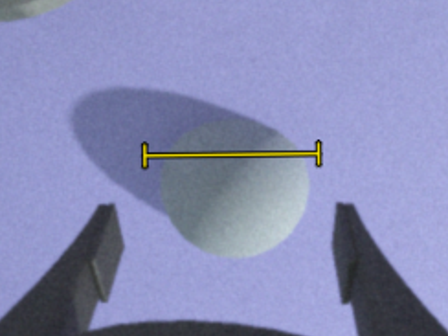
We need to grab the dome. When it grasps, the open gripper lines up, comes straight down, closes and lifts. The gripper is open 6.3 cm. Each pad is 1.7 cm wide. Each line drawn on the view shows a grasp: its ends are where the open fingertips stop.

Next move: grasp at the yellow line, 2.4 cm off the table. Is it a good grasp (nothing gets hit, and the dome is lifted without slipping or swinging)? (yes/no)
no
